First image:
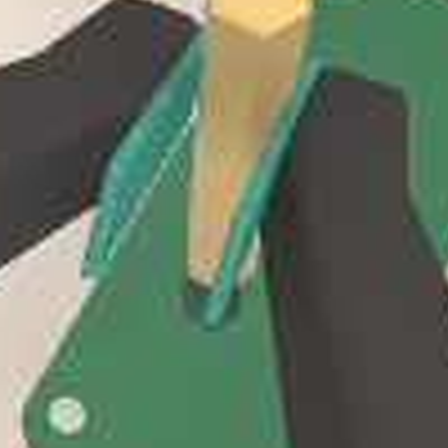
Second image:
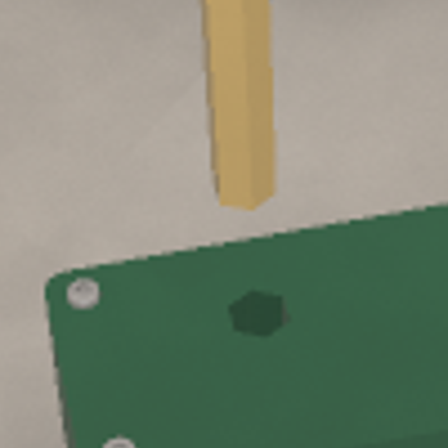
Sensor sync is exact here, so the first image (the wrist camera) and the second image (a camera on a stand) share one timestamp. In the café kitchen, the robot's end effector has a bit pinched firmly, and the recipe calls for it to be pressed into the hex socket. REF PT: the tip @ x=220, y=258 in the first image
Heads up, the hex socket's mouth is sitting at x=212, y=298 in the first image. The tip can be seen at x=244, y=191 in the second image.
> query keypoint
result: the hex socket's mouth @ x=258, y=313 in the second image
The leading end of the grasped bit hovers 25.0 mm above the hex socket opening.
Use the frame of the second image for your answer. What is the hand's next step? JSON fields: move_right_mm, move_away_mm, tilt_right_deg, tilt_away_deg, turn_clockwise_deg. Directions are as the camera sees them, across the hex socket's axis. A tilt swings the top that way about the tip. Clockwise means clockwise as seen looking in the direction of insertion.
{"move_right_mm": 1.7, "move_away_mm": 0.3, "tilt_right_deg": 1, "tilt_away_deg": -2, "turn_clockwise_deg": 2}
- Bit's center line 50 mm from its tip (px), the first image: x=241, y=105
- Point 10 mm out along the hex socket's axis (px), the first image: x=217, y=279
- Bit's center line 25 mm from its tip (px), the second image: x=236, y=42
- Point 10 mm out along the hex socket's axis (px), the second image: x=258, y=265
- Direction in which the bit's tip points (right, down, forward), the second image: [0.10, 0.58, 0.81]
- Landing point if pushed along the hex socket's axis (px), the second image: x=247, y=315
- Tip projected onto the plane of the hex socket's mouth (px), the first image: x=206, y=308
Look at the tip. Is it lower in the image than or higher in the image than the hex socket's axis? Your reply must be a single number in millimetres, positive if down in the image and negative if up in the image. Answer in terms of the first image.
1.5
